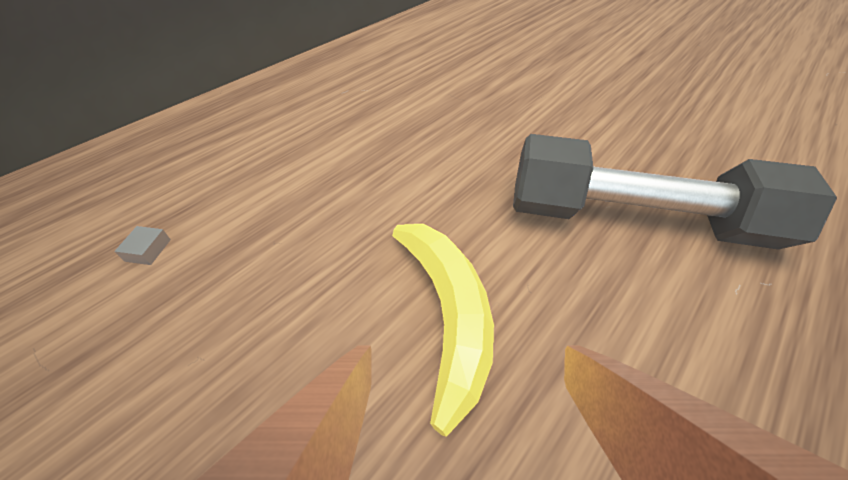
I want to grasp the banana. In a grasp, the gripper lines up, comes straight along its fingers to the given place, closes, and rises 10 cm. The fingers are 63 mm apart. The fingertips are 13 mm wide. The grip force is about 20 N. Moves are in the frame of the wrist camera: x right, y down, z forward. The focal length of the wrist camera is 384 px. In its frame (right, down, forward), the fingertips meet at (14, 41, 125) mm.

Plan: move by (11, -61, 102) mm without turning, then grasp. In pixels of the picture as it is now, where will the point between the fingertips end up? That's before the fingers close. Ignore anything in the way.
(466, 205)

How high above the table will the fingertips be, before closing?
57 mm

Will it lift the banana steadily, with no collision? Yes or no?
No
